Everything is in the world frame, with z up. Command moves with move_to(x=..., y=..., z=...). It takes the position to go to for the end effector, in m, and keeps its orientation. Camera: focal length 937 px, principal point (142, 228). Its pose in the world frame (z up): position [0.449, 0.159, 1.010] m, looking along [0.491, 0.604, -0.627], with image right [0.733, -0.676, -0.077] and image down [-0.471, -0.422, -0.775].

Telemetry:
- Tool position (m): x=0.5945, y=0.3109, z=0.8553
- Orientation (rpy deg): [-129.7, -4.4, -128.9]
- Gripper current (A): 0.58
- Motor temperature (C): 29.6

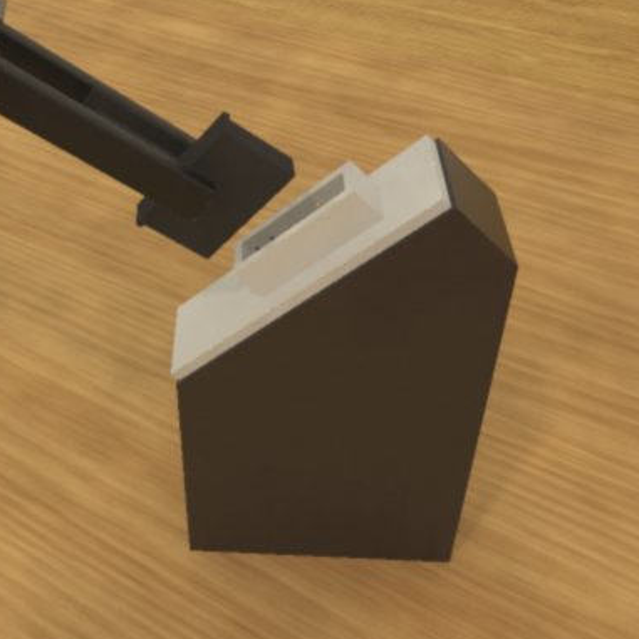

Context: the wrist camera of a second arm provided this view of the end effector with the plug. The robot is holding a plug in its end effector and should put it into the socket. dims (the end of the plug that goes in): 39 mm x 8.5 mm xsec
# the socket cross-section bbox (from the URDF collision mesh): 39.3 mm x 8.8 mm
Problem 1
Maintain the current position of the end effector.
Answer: move_to(x=0.5945, y=0.3109, z=0.8553)

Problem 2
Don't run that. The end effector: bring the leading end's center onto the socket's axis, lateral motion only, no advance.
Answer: move_to(x=0.5997, y=0.3108, z=0.8585)
